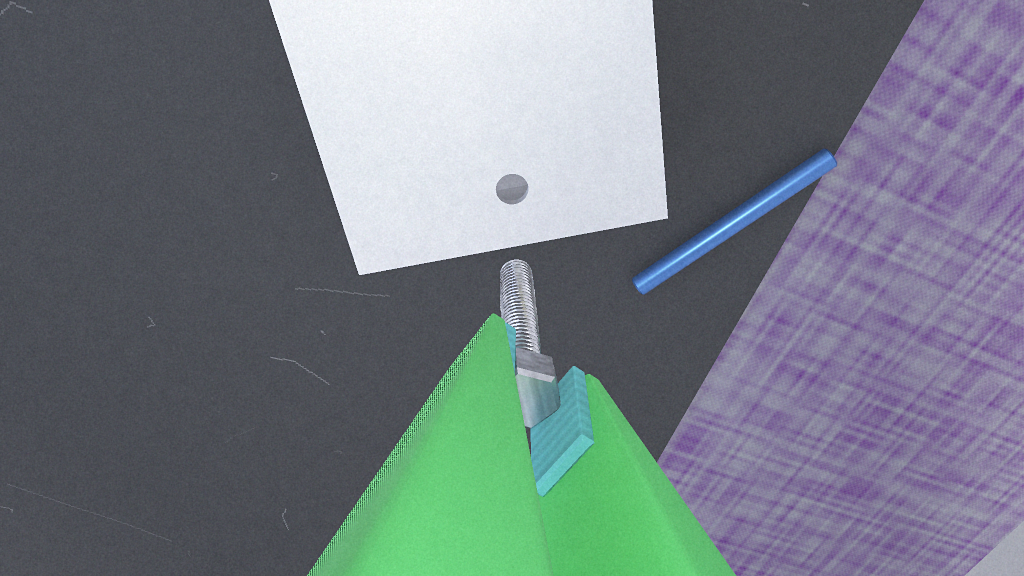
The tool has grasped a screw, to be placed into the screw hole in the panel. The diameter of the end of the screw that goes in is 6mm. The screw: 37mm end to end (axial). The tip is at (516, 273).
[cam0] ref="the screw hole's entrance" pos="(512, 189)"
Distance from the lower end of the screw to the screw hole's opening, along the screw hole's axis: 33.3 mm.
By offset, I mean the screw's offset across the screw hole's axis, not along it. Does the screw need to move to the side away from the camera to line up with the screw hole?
No
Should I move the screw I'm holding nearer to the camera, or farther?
I should move it nearer.
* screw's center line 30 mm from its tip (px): (522, 370)
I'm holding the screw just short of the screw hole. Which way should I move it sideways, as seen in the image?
Right.
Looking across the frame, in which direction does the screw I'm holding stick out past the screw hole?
To the left.
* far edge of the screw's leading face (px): (518, 287)
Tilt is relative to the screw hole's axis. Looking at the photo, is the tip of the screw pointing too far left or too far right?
It's pointing too far right.
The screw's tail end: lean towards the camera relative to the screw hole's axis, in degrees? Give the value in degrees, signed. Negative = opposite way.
1
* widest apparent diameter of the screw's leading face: 32 px
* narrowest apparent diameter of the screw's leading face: 28 px
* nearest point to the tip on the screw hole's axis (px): (523, 261)
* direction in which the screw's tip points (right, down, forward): [-0.03, -0.49, 0.87]
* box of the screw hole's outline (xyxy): [495, 173, 528, 204]
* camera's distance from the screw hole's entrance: 16.0 cm
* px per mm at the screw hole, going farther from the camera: 4.2
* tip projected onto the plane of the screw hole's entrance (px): (506, 199)
